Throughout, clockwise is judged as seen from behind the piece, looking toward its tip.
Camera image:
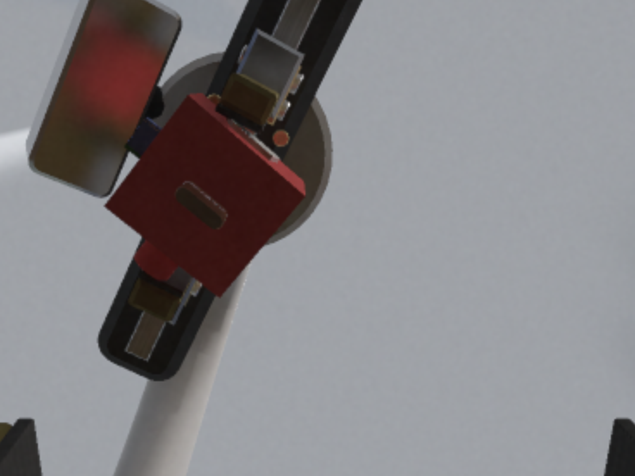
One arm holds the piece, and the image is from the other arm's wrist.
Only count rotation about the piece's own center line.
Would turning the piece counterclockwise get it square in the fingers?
no
